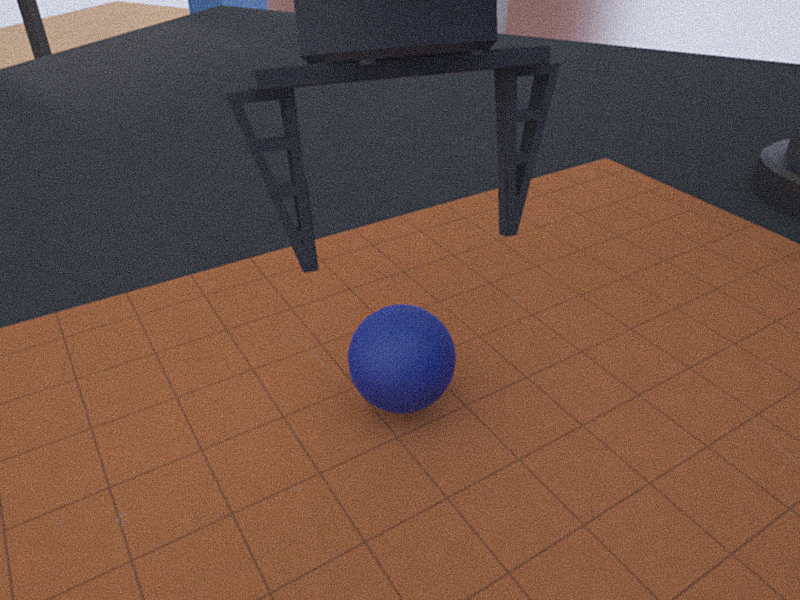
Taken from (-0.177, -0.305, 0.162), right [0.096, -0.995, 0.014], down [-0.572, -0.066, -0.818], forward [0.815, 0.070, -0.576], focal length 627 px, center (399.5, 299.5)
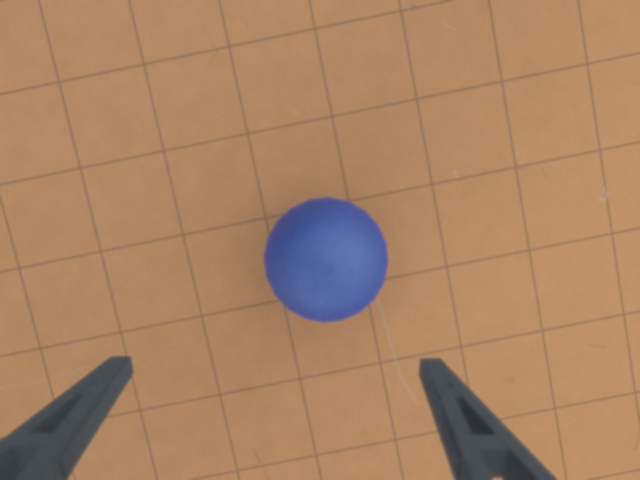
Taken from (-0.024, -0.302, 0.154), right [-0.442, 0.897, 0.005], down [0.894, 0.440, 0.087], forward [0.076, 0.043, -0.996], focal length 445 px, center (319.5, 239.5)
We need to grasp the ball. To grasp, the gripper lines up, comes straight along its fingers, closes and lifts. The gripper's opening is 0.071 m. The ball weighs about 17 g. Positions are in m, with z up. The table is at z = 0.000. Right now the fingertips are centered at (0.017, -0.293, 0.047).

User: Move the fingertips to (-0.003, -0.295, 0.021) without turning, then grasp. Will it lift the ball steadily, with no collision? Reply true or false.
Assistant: true

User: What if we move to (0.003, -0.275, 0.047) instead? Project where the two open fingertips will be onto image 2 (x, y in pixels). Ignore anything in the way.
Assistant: (221, 347) and (508, 348)
